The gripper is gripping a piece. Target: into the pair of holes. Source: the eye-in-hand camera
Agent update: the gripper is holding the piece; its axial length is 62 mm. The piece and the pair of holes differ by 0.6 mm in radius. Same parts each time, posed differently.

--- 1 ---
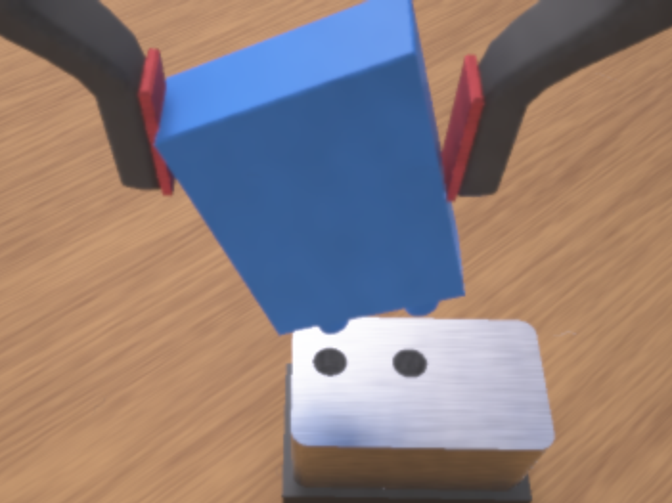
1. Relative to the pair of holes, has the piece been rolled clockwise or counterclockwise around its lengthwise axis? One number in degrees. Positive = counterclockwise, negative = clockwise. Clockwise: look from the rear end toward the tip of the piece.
0
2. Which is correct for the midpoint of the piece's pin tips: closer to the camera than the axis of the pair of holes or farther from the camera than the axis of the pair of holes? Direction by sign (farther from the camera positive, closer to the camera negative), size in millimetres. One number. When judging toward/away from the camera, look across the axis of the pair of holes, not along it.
0.2
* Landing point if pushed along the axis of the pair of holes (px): (368, 361)
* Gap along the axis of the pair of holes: 19.9 mm

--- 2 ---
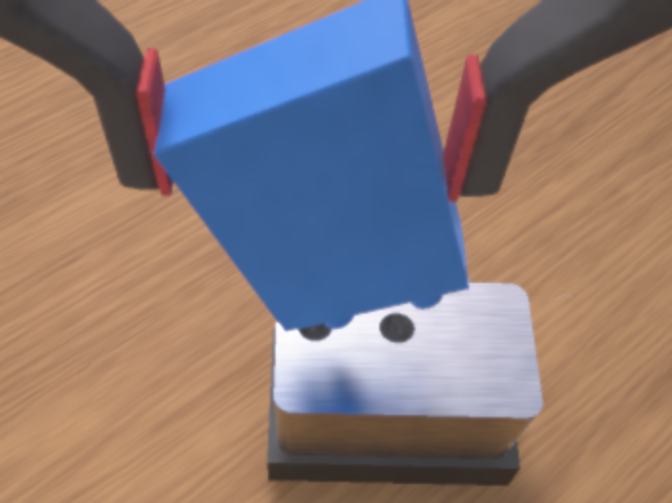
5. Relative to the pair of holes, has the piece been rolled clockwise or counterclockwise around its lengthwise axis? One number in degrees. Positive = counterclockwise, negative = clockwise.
1
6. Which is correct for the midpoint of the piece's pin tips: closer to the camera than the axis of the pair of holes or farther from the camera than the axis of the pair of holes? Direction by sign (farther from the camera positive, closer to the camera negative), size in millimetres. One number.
-2.2
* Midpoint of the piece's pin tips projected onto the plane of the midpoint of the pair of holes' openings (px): (376, 337)
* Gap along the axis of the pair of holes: 13.2 mm

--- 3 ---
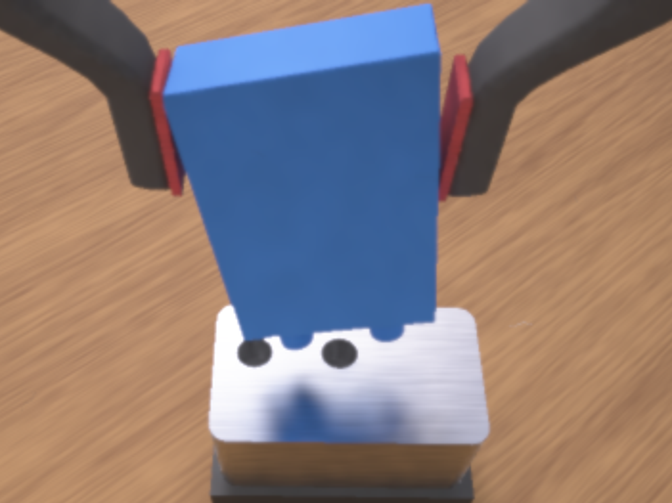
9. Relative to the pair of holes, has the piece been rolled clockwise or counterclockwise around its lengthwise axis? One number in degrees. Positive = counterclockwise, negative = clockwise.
-1
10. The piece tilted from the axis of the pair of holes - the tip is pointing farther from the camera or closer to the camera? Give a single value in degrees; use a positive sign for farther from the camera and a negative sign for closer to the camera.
-8
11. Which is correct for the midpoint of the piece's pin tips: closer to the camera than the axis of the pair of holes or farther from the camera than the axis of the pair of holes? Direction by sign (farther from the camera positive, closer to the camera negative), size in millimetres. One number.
-1.1
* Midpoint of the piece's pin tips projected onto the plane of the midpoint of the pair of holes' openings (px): (339, 358)
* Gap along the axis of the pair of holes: 9.3 mm

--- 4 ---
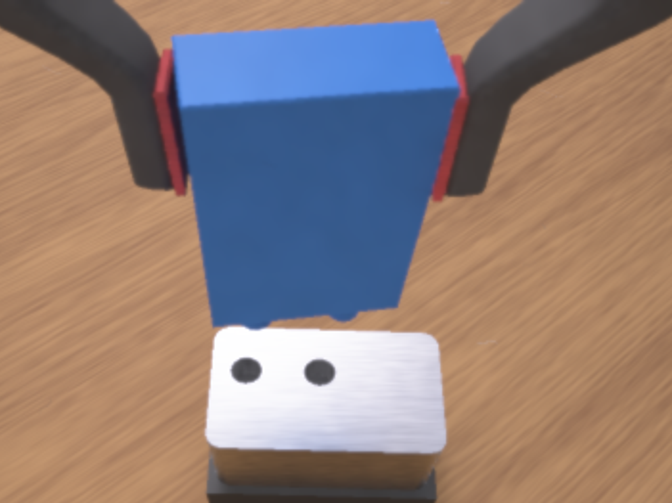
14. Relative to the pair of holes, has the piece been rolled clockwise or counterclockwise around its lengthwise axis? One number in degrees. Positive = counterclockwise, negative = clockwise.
10
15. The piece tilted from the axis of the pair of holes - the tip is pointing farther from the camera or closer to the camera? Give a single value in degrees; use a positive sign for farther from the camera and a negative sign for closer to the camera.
2
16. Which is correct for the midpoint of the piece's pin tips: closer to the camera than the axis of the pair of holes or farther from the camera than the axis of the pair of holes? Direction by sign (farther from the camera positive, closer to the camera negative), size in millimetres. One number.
-3.8
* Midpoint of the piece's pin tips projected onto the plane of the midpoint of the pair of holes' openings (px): (297, 382)
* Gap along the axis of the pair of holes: 30.8 mm

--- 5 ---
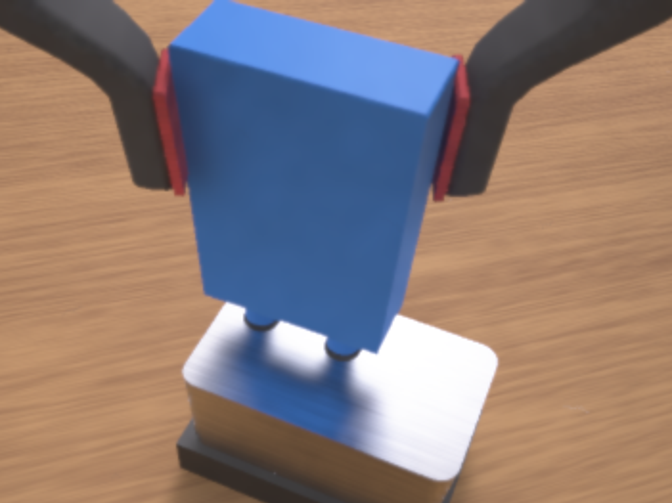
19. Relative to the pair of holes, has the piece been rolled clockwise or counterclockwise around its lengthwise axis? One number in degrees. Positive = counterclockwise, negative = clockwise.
0
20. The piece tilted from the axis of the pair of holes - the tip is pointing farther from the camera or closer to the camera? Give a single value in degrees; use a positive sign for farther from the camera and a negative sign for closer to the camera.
0
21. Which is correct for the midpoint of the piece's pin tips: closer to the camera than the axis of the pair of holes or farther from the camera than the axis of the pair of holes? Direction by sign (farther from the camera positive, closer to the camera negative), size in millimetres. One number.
-0.1
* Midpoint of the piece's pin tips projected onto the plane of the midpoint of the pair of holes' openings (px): (302, 331)
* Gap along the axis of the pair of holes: 1.3 mm

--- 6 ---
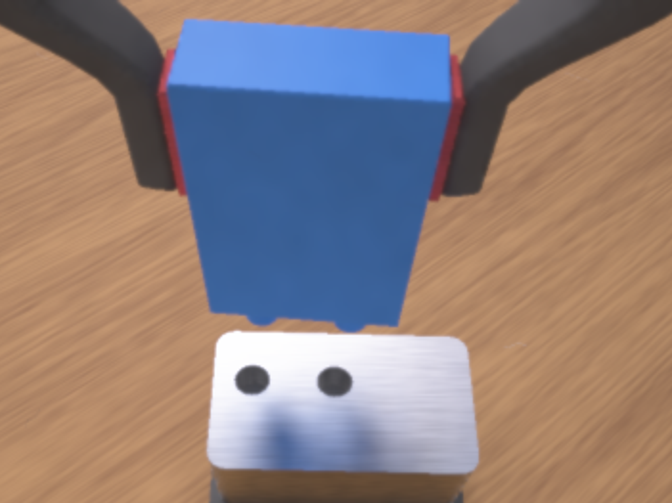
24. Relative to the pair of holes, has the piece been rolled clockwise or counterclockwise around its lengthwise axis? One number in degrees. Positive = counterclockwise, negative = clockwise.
-4
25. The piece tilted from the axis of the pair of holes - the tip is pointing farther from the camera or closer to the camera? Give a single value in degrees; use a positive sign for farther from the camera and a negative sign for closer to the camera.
0
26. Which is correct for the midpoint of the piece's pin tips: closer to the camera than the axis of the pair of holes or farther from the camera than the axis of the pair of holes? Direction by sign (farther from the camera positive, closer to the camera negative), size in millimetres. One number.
8.6
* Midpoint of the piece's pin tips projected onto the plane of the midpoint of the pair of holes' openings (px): (305, 352)
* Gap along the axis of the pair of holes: 14.9 mm

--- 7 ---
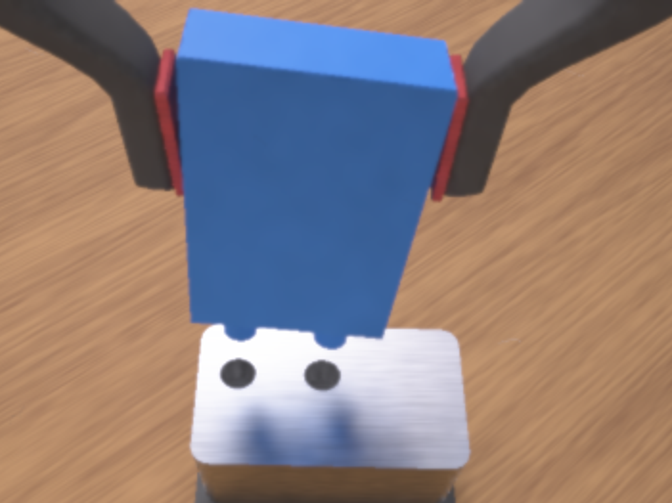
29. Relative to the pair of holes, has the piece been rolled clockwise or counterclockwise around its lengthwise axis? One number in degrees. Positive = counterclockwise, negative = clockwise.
0
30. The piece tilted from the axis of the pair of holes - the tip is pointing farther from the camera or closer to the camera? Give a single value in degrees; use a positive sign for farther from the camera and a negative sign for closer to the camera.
-8
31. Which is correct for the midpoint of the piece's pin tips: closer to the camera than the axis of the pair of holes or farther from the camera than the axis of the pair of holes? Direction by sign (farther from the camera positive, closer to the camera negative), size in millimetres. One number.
3.3
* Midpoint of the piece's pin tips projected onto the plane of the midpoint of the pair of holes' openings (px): (285, 363)
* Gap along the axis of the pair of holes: 11.7 mm

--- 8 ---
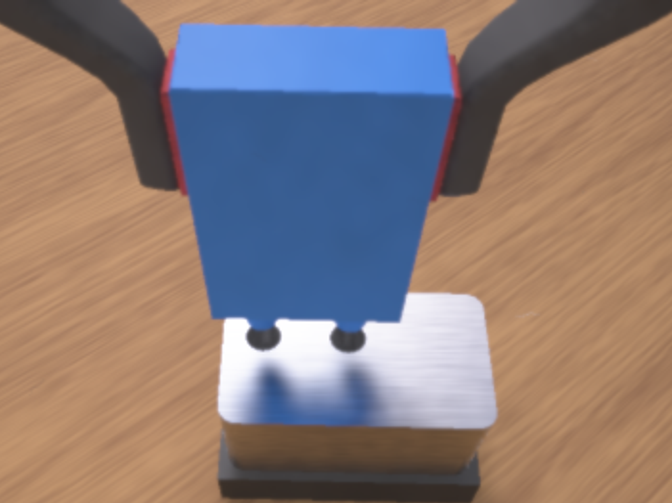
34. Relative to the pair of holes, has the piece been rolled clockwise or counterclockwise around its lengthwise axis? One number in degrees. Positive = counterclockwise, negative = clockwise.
0
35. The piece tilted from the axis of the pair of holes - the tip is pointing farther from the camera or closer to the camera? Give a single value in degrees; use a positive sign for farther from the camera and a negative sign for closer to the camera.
0
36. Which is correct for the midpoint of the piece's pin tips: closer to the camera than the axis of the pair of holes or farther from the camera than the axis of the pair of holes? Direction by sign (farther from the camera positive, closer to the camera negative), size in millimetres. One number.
0.0
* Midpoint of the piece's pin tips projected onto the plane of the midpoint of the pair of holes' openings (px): (305, 337)
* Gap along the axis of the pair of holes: 7.2 mm
